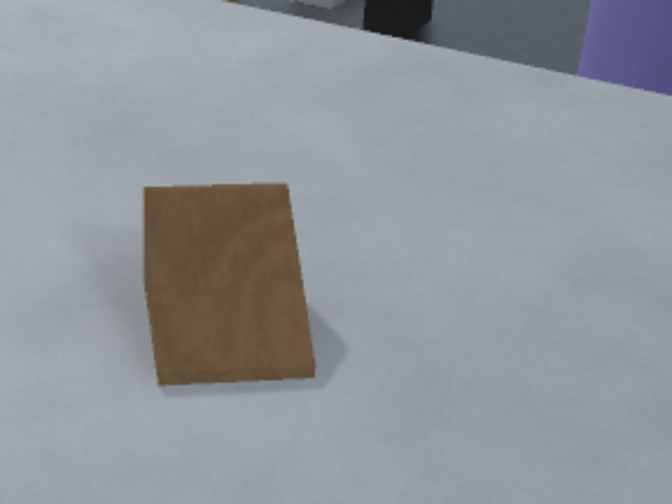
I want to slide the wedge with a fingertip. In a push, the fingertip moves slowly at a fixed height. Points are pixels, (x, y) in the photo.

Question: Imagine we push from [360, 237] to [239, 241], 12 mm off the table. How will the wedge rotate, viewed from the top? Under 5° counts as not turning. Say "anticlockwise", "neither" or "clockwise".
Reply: anticlockwise

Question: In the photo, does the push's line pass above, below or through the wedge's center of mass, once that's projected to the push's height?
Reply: Above it

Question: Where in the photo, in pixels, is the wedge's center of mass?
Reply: [222, 280]

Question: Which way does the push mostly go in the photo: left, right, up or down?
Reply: left
